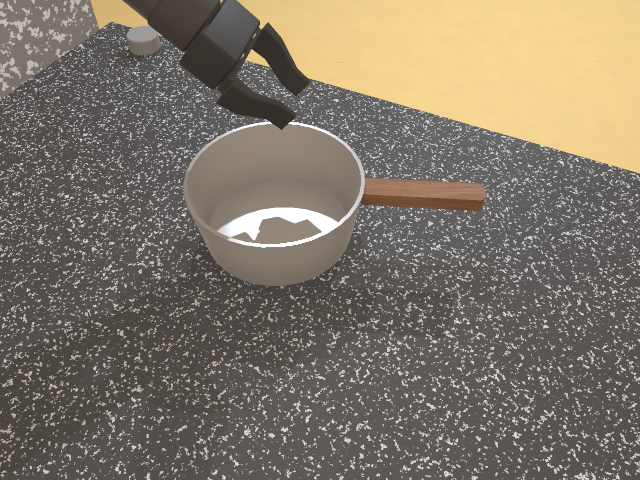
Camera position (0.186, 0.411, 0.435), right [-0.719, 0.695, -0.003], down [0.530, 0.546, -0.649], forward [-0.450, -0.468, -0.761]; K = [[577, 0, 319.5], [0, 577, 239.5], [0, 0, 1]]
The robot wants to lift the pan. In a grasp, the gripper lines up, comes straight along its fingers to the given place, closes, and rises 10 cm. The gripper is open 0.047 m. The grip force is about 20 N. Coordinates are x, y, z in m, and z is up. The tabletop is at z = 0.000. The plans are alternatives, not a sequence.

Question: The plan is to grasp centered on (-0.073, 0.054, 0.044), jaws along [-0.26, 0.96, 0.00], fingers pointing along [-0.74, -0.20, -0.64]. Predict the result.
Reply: A finger hits the pan on the way in.

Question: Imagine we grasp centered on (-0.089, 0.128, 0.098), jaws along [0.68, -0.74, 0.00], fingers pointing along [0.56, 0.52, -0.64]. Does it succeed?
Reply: No
